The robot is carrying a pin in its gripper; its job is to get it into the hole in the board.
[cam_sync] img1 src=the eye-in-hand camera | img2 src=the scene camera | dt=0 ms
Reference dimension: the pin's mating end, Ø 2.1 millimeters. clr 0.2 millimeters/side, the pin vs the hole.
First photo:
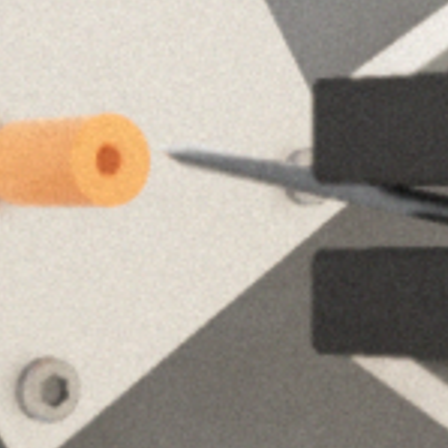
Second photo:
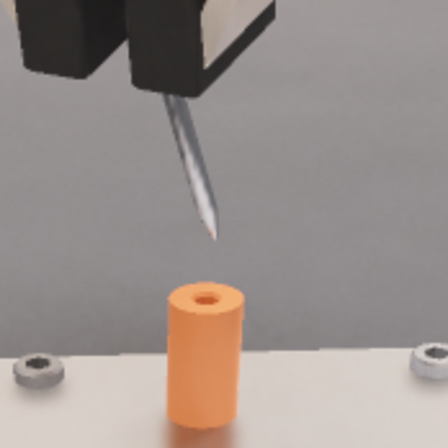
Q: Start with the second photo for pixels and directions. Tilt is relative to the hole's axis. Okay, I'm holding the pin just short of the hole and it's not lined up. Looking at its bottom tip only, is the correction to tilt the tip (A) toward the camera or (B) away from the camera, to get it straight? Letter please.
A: A

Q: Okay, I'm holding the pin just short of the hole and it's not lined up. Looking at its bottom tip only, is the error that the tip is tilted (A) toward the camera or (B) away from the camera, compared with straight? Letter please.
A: B

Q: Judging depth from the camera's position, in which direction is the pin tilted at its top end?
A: Toward the camera's position

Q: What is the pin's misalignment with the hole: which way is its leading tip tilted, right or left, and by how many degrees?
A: Right, 16.2 degrees

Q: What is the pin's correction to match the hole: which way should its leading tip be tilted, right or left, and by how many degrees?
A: Left, 16.2 degrees

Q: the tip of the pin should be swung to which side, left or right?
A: left

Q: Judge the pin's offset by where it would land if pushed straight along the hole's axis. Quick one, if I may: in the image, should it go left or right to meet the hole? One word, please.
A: left

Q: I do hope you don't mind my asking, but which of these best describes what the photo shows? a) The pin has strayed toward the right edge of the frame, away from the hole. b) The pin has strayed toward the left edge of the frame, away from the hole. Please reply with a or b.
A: a

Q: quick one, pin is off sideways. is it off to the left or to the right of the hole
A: to the right
